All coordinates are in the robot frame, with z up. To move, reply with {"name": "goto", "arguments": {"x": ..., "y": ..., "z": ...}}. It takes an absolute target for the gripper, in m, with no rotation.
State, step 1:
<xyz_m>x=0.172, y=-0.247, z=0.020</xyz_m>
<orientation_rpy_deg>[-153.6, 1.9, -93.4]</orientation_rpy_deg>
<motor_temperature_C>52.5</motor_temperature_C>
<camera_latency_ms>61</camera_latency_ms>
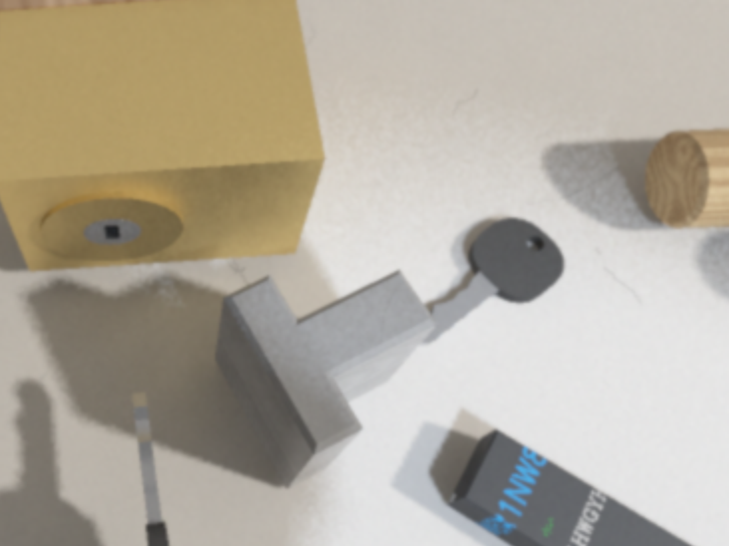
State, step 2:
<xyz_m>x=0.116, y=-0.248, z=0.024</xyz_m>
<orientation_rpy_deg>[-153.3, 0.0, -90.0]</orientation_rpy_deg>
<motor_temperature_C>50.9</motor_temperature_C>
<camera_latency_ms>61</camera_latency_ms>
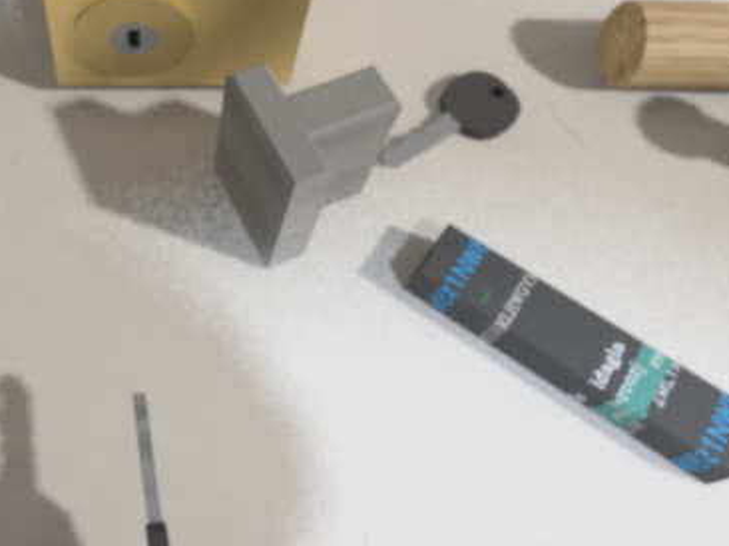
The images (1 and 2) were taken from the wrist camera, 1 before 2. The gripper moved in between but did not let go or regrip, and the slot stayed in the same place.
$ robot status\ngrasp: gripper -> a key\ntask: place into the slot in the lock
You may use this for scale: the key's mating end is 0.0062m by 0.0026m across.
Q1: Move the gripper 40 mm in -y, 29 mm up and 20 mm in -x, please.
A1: {"name": "goto", "arguments": {"x": 0.096, "y": -0.288, "z": 0.053}}
